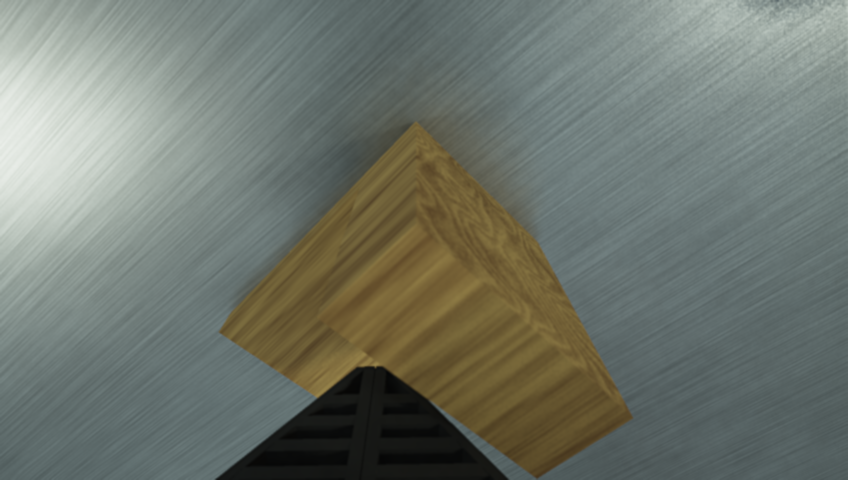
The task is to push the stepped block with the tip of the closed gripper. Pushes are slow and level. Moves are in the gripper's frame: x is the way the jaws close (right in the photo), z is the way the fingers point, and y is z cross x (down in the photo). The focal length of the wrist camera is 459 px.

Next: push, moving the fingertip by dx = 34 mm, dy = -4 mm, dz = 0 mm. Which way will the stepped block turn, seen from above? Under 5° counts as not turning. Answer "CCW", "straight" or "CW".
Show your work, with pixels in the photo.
The push goes from (376, 382) to (521, 366).
In the photo, it goes mostly right.
The center of mass is at (422, 282). Projected to the push's height, it's at (424, 336).
The push's line passes below the center of mass.
Pushing right, below the center of mass, turns it counterclockwise.
Answer: CCW

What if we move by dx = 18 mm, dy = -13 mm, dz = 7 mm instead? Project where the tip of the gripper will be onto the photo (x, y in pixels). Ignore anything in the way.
(451, 316)

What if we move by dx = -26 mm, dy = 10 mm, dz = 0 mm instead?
(270, 414)

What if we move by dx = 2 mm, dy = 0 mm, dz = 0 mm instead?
(386, 381)
